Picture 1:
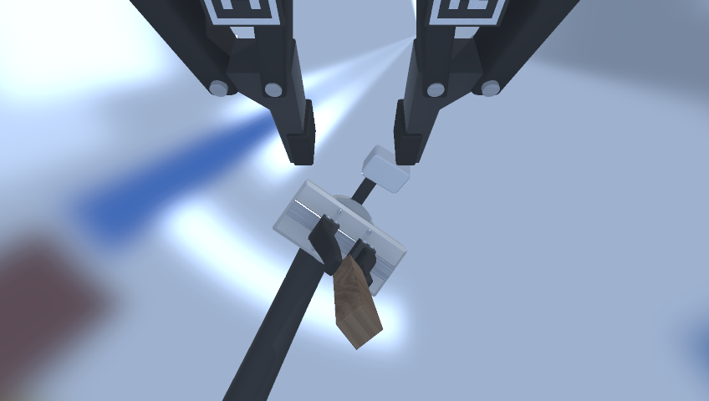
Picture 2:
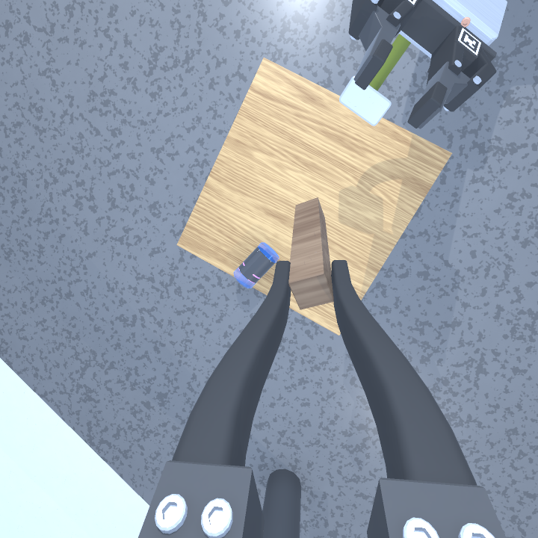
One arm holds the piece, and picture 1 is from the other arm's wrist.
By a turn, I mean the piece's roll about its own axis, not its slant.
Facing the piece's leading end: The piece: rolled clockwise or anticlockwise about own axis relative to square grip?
clockwise
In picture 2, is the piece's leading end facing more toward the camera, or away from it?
away
